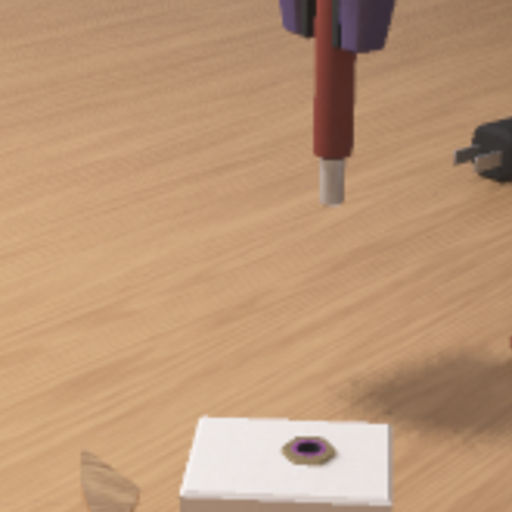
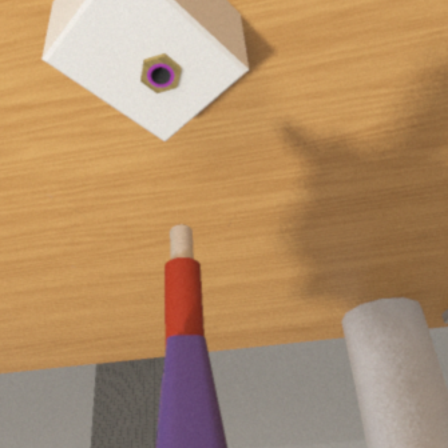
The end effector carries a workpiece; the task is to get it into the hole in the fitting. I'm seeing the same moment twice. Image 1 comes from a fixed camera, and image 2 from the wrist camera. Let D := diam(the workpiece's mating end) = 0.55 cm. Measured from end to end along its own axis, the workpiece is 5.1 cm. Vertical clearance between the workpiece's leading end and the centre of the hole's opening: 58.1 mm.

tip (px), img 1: (331, 204)
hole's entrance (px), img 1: (309, 448)
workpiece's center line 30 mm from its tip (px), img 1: (335, 59)
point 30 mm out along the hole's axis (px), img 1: (311, 330)
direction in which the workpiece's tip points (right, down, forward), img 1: [-0.01, 0.84, 0.55]
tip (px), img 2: (181, 229)
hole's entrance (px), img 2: (160, 75)
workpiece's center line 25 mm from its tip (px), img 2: (184, 321)
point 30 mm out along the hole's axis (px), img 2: (161, 146)
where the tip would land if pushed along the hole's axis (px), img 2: (176, 76)
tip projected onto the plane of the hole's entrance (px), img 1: (324, 443)
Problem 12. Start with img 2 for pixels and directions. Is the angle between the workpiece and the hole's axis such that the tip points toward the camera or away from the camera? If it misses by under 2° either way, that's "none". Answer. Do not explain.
none
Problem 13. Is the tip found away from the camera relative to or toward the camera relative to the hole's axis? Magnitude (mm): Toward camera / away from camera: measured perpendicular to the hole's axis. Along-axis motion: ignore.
0 mm
